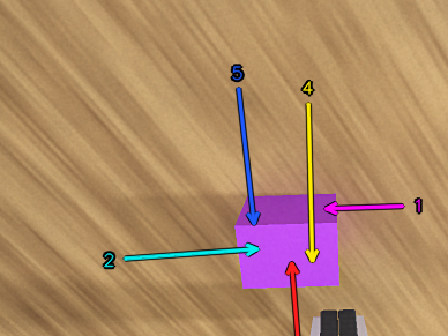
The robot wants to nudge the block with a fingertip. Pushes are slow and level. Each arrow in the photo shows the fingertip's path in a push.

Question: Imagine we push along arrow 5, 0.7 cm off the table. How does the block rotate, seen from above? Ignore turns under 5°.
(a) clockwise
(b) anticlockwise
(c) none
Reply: b
